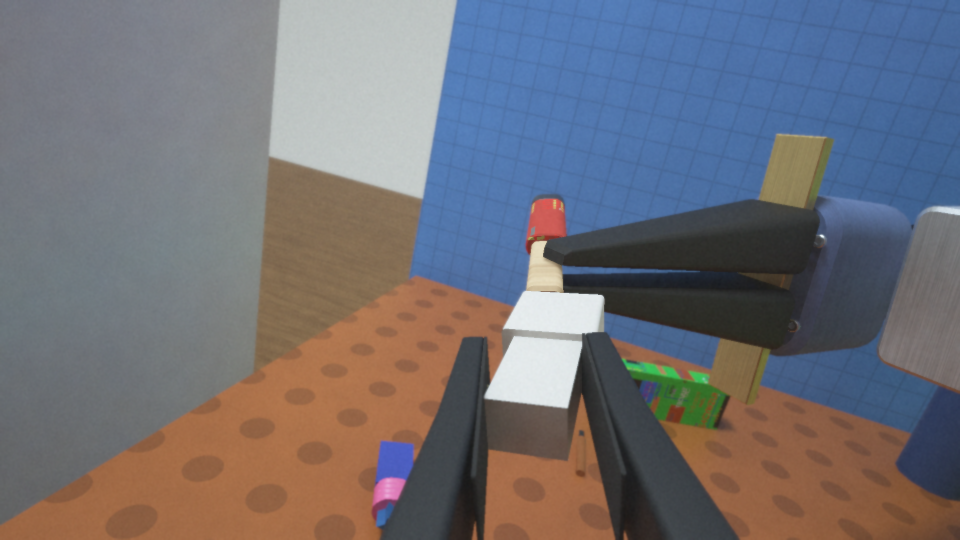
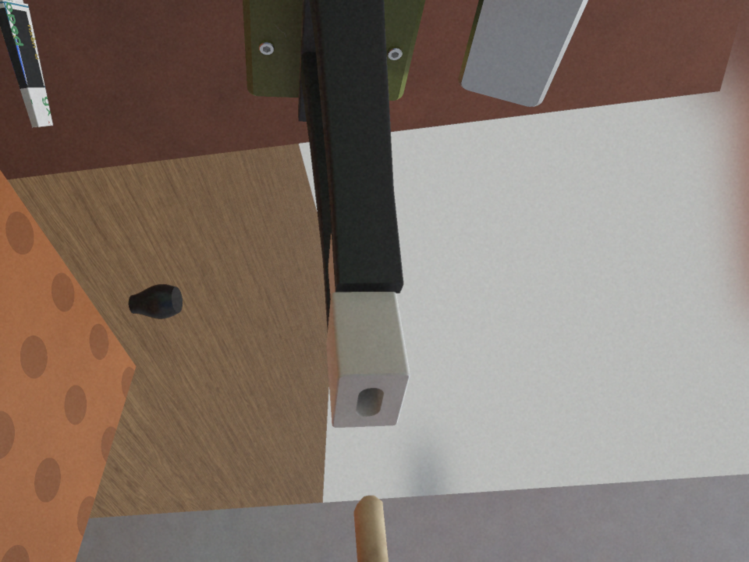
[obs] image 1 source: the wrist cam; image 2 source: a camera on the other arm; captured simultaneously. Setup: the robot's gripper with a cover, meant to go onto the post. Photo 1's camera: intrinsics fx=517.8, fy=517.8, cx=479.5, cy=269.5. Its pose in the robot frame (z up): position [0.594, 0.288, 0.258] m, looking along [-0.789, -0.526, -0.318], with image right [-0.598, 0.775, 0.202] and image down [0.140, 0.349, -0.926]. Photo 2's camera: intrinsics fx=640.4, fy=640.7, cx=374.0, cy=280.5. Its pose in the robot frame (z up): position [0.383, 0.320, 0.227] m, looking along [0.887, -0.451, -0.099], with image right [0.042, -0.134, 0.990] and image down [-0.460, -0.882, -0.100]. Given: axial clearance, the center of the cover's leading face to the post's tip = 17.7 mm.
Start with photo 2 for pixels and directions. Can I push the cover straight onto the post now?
No. Swing the cover's tail end 9° to the near side, pivoting on its leading end. Shift the cover 2.2 mm left and 4.5 mm to the far side. Then push it straight on.

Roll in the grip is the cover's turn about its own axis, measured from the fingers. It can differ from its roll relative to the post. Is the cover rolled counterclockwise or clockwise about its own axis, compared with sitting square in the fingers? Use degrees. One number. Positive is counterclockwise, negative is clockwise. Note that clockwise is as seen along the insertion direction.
0

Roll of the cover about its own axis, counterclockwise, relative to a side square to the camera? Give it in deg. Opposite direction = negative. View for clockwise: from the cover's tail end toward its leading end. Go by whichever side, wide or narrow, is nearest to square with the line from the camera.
10
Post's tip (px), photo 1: (544, 295)
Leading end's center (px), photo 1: (562, 318)
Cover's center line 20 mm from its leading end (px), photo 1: (548, 360)
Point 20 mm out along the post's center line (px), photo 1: (543, 328)
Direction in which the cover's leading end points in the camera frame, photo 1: [0.29, -0.35, 0.89]
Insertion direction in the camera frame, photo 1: [0.13, -0.36, 0.93]
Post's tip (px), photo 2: (367, 500)
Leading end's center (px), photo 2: (369, 402)
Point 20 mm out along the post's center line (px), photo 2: (358, 401)
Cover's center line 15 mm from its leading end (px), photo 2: (362, 341)
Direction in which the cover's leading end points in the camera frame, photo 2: [0.11, 0.74, -0.66]
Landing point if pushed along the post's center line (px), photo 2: (378, 493)
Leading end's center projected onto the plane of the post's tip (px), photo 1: (561, 290)
